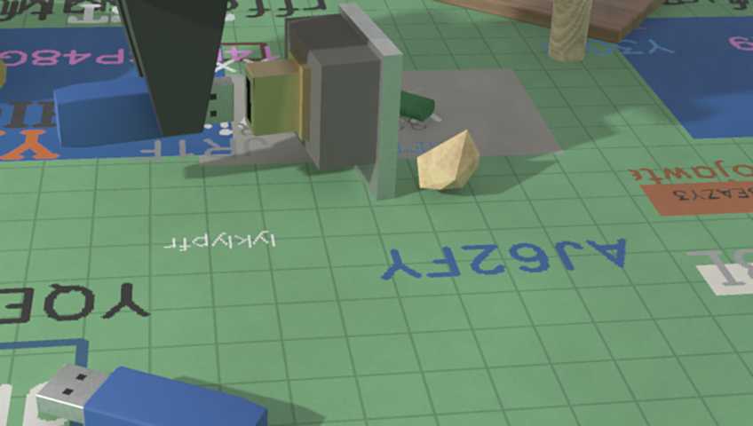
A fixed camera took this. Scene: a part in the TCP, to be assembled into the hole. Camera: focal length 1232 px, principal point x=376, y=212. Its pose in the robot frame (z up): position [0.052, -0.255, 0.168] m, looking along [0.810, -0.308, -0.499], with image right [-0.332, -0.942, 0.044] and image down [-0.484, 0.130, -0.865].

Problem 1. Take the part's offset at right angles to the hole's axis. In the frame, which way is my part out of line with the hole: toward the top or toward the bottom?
top
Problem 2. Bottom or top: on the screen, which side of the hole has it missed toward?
top
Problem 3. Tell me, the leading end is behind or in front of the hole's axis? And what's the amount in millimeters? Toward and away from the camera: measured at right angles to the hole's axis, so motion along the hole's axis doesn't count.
1.4 mm behind
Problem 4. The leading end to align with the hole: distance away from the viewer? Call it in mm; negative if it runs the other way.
-1.4
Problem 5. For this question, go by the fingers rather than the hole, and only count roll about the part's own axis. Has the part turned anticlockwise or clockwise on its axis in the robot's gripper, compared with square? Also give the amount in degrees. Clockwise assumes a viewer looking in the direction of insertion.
12 degrees clockwise
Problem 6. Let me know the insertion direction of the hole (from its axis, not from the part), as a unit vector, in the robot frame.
[0.00, -1.00, 0.00]
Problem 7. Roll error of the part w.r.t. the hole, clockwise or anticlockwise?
clockwise
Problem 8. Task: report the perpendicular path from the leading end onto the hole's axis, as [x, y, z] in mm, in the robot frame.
[-1.6, 0.0, -0.1]
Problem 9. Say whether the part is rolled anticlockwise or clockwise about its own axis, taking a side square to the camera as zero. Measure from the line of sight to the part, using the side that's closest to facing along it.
clockwise
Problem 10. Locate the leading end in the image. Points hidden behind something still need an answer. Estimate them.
x=232, y=98
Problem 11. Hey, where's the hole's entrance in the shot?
x=248, y=99
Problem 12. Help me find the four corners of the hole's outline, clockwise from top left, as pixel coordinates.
x=246, y=74, x=251, y=82, x=251, y=125, x=246, y=117
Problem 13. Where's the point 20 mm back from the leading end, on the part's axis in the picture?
x=158, y=107
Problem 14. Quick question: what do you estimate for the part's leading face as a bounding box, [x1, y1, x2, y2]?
[230, 75, 234, 121]
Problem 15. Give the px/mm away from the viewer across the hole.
0.8
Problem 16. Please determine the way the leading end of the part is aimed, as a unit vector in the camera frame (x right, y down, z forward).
[0.94, -0.14, 0.30]
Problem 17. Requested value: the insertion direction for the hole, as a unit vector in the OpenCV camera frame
[0.94, -0.13, 0.31]
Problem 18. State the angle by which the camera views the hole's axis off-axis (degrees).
77
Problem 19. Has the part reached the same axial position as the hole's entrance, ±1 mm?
no
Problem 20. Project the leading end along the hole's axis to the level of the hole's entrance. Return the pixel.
x=247, y=97
